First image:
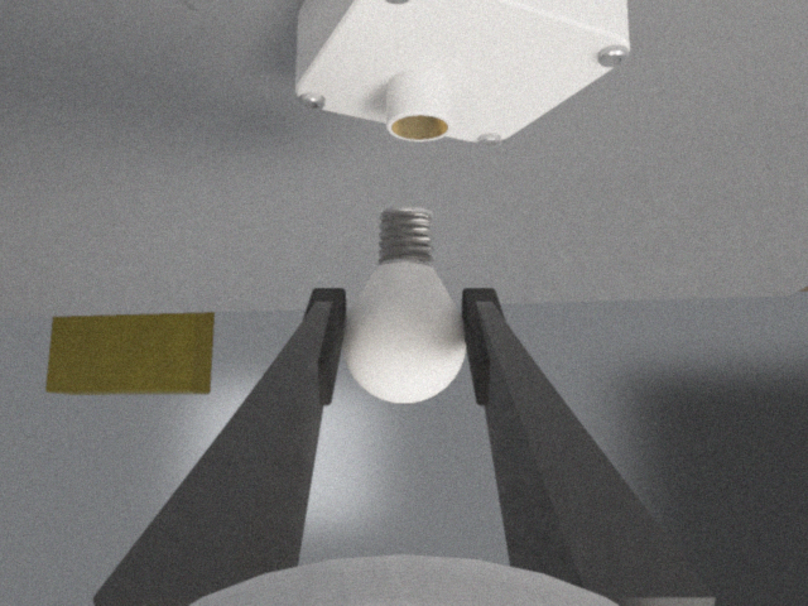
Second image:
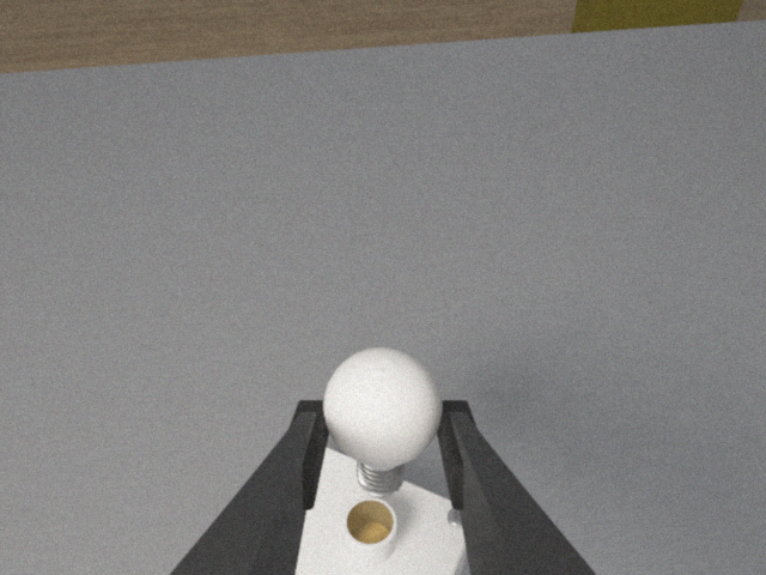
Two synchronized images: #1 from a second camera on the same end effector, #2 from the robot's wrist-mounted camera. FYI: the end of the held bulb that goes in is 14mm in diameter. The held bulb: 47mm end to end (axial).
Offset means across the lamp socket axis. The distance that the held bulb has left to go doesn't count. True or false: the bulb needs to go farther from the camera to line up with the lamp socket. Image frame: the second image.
False

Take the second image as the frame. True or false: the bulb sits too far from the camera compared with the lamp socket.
True

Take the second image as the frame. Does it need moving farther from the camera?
No.

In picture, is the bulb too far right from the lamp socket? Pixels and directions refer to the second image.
Yes

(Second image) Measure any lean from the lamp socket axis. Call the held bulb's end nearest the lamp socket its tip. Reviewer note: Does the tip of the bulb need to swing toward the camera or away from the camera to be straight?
The tip needs to swing 2° away from the camera.

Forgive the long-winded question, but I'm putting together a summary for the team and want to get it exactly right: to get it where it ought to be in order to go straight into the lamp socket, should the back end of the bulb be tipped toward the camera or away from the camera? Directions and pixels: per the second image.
Toward

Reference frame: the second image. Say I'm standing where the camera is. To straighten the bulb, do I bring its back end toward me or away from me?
Toward
